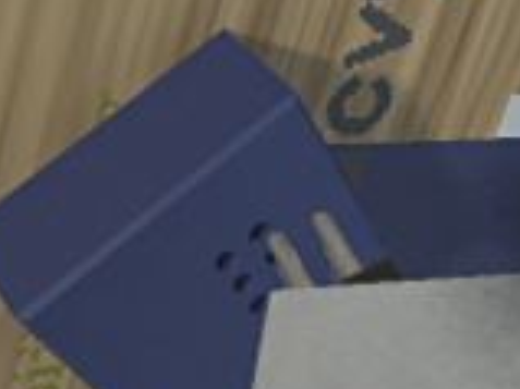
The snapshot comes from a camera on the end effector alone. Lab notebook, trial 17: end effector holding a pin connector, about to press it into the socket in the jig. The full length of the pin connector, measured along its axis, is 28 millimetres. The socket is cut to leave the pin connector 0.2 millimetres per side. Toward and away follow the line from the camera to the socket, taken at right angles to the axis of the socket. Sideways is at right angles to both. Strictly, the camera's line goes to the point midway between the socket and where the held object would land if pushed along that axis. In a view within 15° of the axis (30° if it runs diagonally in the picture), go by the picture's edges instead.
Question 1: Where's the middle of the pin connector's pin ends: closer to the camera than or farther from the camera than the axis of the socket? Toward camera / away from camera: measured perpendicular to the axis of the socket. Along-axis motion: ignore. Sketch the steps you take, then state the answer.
Tip at (308, 258), socket at (260, 269)
Gap along the axis ≈ 8.4 mm
Pushed straight in, it lands at (250, 199)
Its miss has a component of 58.0 px closer to the camera
Scale that way ≈ 8.22 px/mm
Offset = 58.0 / 8.22 = 7.1 mm
Answer: closer

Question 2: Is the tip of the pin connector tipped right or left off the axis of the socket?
right

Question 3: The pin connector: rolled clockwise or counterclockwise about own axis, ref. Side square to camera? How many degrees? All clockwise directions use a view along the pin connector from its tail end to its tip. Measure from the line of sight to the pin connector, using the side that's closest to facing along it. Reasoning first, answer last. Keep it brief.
Across its tip, its midline runs from (281, 272) to (335, 245)
Square to the camera, that would run from (282, 274) to (334, 243)
So it's rolled about 8° clockwise
Answer: clockwise, 8°

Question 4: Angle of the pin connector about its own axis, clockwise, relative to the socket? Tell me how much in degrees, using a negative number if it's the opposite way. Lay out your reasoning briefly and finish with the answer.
Across its tip, its midline runs from (281, 272) to (335, 245)
Matched to the socket, that would run from (282, 275) to (333, 242)
So it's rolled about 10° clockwise
Answer: 10

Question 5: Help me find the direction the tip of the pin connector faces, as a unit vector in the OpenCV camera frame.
[-0.49, -0.57, 0.66]
